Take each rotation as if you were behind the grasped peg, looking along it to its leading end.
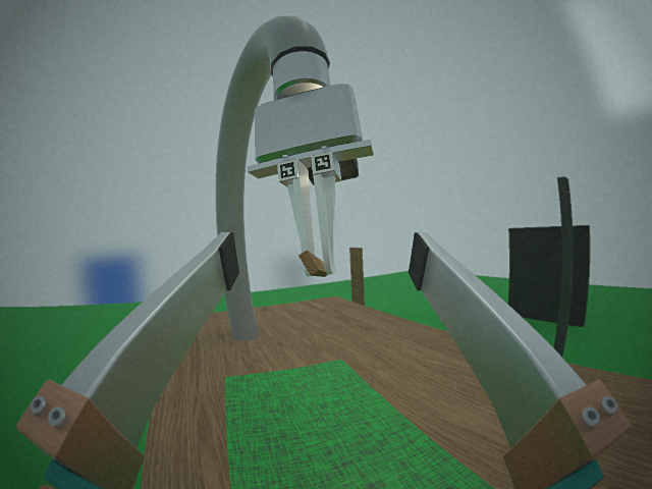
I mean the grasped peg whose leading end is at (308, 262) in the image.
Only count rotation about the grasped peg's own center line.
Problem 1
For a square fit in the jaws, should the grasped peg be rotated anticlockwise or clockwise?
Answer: anticlockwise
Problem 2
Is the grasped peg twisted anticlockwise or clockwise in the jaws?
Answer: clockwise
